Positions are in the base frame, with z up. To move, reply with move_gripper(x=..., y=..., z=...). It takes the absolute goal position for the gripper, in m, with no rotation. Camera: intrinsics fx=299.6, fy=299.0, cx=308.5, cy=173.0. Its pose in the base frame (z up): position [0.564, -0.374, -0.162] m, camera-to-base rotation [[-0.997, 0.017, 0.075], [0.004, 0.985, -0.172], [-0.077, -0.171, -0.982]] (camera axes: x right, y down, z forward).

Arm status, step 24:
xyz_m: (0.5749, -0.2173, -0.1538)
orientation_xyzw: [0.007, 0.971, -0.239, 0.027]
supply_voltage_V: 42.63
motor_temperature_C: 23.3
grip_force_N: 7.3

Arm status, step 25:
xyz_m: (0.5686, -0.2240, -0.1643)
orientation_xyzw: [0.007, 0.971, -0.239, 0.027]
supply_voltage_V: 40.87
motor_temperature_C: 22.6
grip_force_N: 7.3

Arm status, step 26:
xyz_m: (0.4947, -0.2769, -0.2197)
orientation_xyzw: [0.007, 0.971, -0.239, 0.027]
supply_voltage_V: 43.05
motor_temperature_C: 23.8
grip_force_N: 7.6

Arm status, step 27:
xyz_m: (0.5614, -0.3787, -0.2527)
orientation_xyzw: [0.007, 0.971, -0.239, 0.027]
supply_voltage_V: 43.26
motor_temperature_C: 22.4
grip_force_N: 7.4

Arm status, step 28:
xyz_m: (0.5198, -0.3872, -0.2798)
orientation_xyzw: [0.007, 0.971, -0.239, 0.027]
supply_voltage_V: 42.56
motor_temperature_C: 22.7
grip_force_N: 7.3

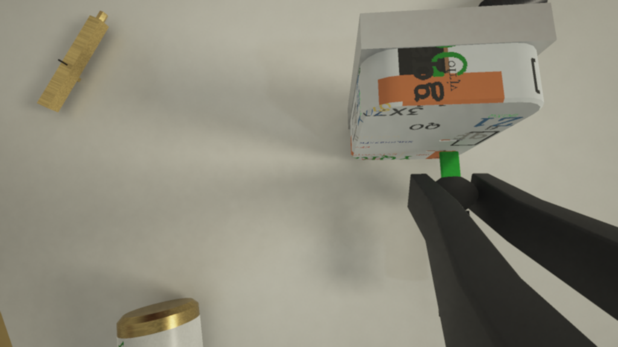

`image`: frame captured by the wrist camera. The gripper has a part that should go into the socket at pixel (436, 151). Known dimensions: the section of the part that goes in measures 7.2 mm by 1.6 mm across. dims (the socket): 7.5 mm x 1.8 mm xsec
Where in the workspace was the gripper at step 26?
(0.4947, -0.2769, -0.2197)
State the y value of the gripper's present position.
-0.3872
